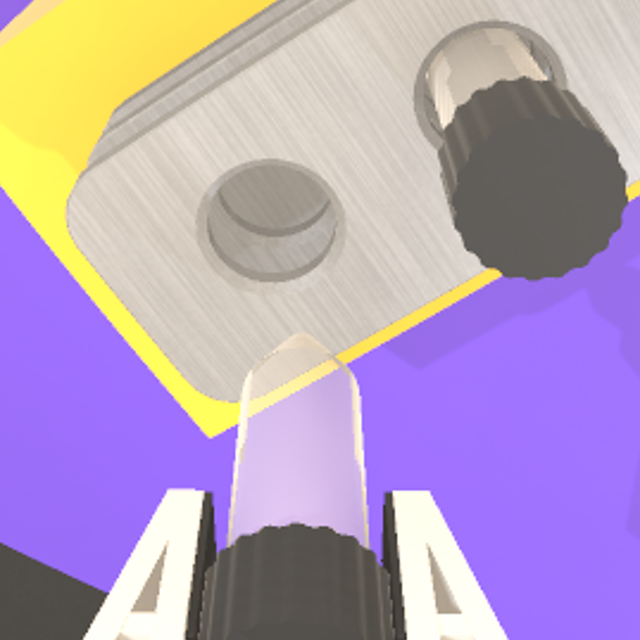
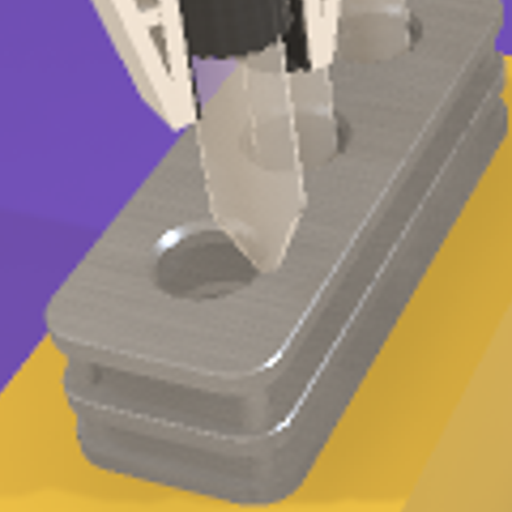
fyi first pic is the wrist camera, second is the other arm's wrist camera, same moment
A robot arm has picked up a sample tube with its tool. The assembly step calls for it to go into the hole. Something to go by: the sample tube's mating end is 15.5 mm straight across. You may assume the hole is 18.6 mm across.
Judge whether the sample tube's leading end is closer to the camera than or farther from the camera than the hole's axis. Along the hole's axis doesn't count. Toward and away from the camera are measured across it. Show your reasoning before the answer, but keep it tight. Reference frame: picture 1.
Picture 1: leading end at [301, 344], hole at [270, 229]
Picture 2: leading end at [268, 265], hole at [207, 258]
Let g be the gap along the axis, d the offset away from picture 1's camera, and s the offset to the right in picture 1
s ≈ 5.2 mm
In picture 1 it looks 16.0 mm out along the axis: 0.42 g + 0.91 d - 0.04 s = 16.0
In picture 2 it looks -3.1 mm out along the axis: 0.75 g - 0.63 d + 0.22 s = -3.1
Solving: g = 6.7 mm, d = 14.7 mm
Final answer: Farther
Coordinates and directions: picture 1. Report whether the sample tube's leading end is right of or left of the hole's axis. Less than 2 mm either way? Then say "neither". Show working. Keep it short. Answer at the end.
Leading end at [301, 344], hole at [270, 229]
Gap along the axis ≈ 6.7 mm
Pushed straight in, it lands at [302, 321]
Its miss has a component of 36.1 px right
Scale that way ≈ 6.91 px/mm
Offset = 36.1 / 6.91 = 5.2 mm
Final answer: Right
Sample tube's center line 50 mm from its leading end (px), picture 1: [297, 583]
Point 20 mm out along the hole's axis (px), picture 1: [265, 295]
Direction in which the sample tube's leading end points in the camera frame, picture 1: [-0.02, -0.38, 0.93]
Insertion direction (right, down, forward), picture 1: [-0.02, -0.38, 0.93]
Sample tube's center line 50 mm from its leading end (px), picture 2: [230, 31]
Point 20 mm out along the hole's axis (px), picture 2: [191, 173]
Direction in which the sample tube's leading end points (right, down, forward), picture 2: [-0.02, 0.77, 0.64]
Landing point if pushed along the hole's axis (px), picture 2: [272, 292]
